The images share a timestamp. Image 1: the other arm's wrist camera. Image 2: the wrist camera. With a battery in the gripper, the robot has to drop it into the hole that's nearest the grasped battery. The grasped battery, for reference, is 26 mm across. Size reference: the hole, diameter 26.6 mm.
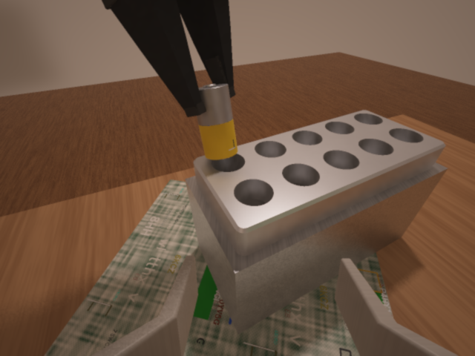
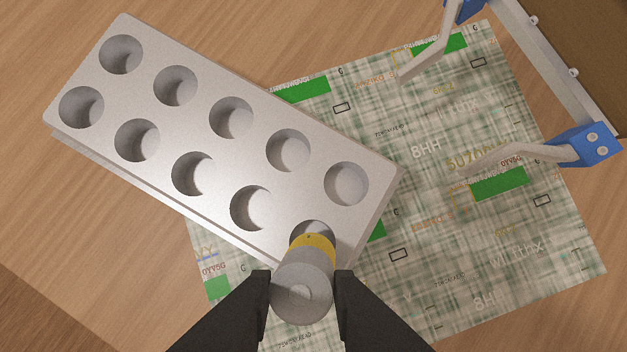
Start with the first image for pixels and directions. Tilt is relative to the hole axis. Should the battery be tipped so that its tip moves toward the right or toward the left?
Its tip should move toward the left.
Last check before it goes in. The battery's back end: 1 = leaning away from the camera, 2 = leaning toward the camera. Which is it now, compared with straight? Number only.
1
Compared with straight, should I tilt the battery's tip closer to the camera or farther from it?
Farther from the camera.
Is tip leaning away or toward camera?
toward
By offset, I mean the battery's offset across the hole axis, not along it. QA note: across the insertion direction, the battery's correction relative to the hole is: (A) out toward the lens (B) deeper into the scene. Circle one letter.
A
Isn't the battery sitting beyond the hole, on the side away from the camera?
Yes
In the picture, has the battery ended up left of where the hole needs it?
Yes
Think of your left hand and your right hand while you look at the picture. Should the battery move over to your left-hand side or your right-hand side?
It should move over to the right-hand side.
